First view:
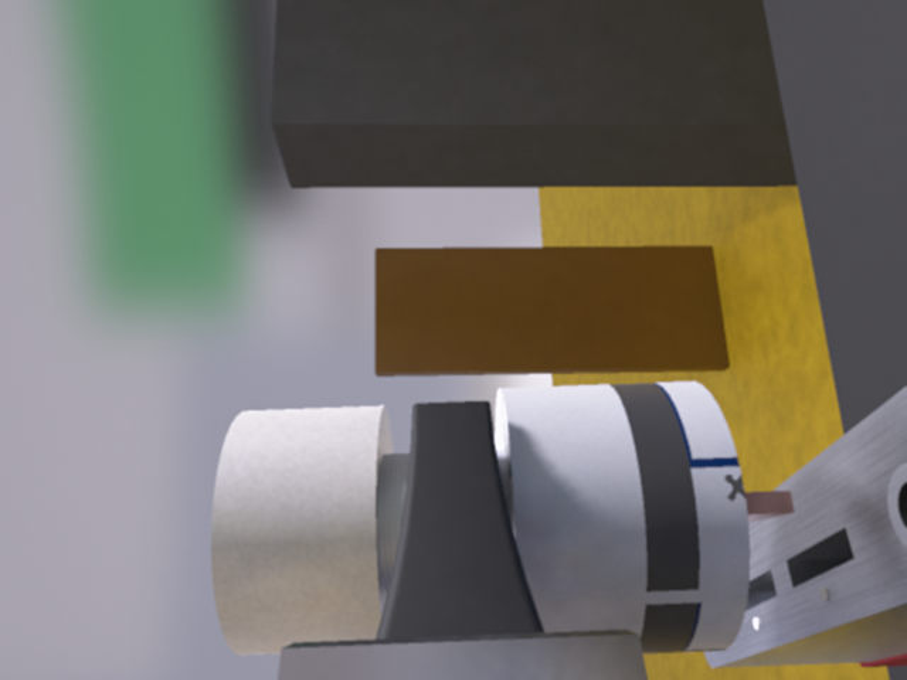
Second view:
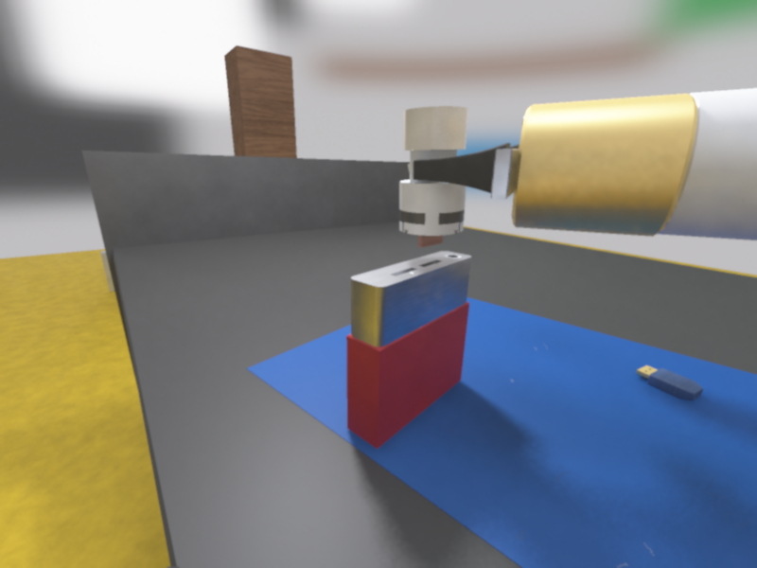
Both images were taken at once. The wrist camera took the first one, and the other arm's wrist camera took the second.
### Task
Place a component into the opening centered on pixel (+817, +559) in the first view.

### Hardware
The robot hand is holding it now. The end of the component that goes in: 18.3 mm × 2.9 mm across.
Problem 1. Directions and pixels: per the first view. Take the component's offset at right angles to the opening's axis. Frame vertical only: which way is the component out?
Toward the top
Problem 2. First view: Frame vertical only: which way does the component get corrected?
Toward the bottom
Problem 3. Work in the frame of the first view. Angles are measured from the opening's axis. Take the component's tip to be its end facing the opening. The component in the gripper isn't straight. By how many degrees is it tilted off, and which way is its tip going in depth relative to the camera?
3°, tip toward the camera
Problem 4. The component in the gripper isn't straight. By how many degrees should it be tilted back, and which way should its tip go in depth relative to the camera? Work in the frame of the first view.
3°, tip away from the camera
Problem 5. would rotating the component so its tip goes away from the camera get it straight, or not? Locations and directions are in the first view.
yes
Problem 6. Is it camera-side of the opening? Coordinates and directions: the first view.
Yes.
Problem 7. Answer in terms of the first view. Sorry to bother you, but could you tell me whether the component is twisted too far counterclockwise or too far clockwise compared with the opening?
Clockwise
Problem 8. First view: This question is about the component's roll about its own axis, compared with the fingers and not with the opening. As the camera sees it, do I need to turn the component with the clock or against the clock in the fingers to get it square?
against
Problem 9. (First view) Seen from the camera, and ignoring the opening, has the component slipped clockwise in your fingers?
Yes
